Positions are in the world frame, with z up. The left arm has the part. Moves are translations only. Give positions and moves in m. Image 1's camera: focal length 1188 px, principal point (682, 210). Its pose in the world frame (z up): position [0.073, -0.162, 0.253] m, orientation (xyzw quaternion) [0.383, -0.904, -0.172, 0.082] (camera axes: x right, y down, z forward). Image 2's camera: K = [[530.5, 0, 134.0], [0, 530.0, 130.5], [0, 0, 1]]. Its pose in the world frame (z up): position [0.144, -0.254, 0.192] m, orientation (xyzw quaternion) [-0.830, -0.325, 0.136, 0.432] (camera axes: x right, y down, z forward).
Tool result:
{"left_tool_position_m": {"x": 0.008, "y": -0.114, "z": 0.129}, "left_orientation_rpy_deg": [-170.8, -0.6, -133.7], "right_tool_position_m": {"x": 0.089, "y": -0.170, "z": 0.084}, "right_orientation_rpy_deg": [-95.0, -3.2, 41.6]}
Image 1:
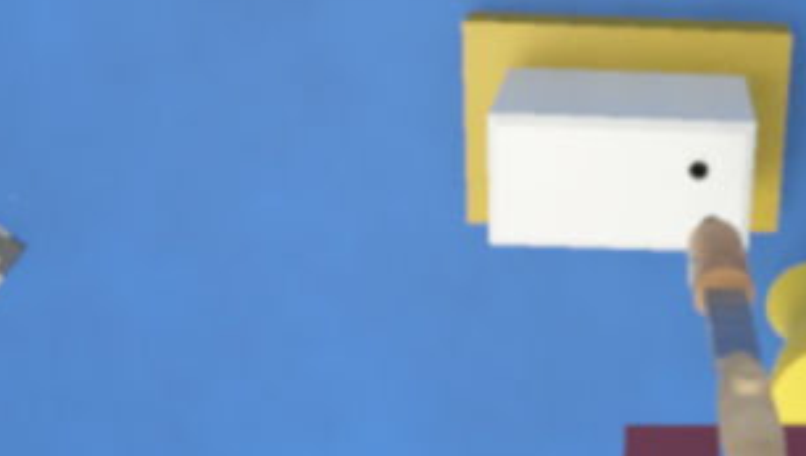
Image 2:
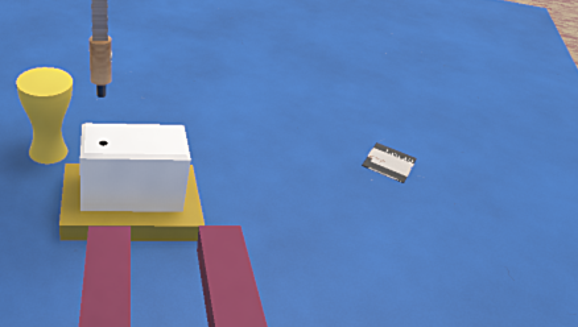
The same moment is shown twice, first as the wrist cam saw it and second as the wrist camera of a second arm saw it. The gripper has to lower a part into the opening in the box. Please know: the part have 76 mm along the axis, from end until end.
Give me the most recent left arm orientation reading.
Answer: [-170.8, -0.6, -133.7]
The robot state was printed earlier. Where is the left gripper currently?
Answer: {"x": 0.008, "y": -0.114, "z": 0.129}
